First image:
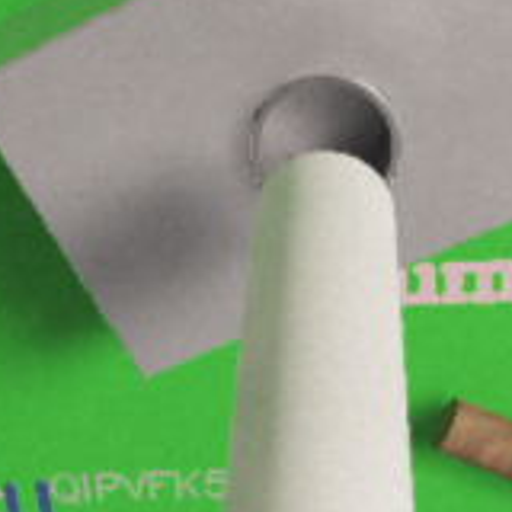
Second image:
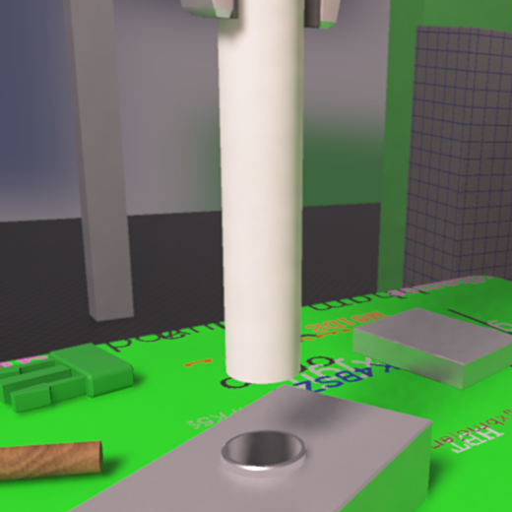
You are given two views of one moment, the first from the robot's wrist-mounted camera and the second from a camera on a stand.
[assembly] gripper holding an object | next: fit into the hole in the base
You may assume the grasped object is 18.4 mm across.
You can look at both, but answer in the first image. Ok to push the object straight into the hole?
Yes. It's lined up and straight, so guide it straight in.
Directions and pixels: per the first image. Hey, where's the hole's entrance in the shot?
(325, 149)
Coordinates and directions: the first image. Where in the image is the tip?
(323, 218)
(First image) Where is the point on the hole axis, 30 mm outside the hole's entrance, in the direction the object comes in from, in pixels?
(323, 243)
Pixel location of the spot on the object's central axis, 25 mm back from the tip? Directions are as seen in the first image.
(321, 310)
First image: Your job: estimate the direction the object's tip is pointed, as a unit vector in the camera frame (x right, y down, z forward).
[0.04, -0.62, 0.78]
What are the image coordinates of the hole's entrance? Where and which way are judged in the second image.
(264, 447)
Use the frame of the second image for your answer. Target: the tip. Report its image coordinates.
(263, 369)
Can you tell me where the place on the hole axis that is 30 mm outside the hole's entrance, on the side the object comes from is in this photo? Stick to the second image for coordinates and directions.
(263, 342)
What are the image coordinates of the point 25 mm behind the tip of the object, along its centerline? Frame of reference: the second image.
(263, 275)
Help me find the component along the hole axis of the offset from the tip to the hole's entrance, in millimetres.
22.7
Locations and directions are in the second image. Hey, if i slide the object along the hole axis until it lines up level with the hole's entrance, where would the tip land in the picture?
(264, 447)
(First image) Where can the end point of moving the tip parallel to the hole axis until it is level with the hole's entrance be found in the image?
(325, 149)
